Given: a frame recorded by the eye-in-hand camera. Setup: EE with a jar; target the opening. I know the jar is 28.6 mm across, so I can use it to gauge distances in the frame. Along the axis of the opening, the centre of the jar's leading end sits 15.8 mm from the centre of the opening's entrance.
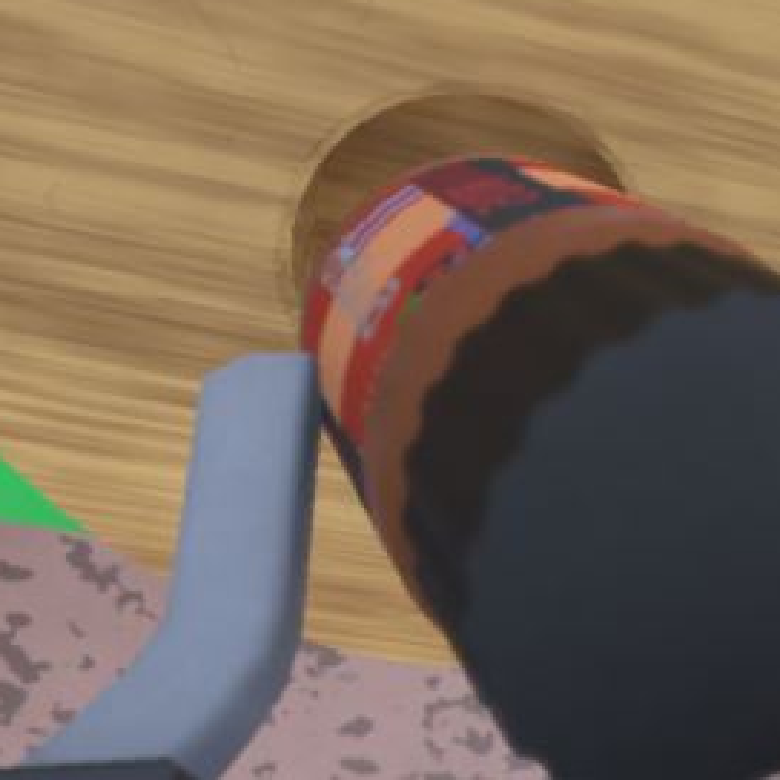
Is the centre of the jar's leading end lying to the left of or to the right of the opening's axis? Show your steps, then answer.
Leading end at (476, 326), opening at (469, 272)
Gap along the axis ≈ 15.8 mm
Pushed straight in, it lands at (485, 262)
Its miss has a component of 14.0 px to the right
Scale that way ≈ 10.76 px/mm
Offset = 14.0 / 10.76 = 1.3 mm
Answer: Right
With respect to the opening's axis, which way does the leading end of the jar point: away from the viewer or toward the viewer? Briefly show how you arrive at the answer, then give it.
Leading end at (476, 326)
30 mm back along its center line: (617, 454)
If it were straight, that would be at (448, 521)
The difference has a component of 73.4 px toward the viewer
At about 14.86 px/mm, that's 73.4 / 14.86 = 4.9 mm
Its rear end leans asin(4.9 / 30) = 9° that way, so its leading end points away from the viewer
Answer: Away
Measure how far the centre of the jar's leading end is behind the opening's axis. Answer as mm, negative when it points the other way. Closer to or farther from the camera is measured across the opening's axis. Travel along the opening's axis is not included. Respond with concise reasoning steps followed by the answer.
Leading end at (476, 326), opening at (469, 272)
Gap along the axis ≈ 15.8 mm
Pushed straight in, it lands at (485, 262)
Its miss has a component of 12.7 px toward the viewer
Scale that way ≈ 10.0 px/mm
Offset = 12.7 / 10.0 = 1.3 mm
Answer: -1.3
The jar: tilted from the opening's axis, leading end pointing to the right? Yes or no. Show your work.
Leading end at (476, 326)
30 mm back along its center line: (617, 454)
If it were straight, that would be at (448, 521)
The difference has a component of 156.1 px to the right
At about 17.02 px/mm, that's 156.1 / 17.02 = 9.2 mm
Its rear end leans asin(9.2 / 30) = 18° that way, so its leading end points to the left
Answer: No
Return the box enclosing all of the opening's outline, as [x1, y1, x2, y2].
[288, 97, 643, 428]
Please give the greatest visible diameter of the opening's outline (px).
357 px
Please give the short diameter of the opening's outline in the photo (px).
329 px
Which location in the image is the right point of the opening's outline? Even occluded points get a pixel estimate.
(641, 301)
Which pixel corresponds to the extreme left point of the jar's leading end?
(323, 312)
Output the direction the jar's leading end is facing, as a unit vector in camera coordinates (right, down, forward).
[-0.42, -0.28, 0.86]
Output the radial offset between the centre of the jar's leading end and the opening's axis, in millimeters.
1.8 mm
